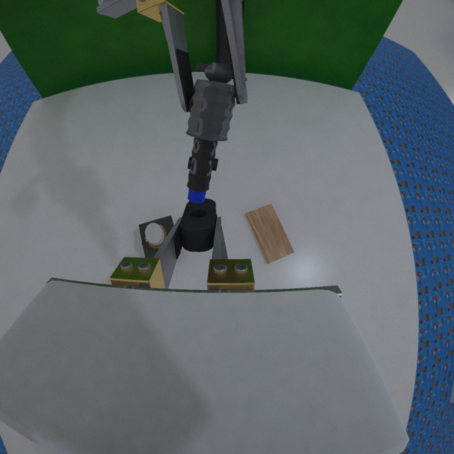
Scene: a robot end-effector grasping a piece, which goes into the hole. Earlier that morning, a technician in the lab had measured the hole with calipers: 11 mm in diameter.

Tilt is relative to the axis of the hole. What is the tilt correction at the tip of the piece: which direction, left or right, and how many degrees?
Right, 11.2°

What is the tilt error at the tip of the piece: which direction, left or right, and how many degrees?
Left, 11.2°

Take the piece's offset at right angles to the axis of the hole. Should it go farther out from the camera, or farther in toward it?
Farther out from the camera, 2.1 mm.

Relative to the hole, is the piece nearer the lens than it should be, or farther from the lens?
Nearer

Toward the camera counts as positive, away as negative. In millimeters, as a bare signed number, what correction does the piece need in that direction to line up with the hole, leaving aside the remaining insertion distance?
-2.1

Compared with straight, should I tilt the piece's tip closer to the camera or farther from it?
Closer to the camera.
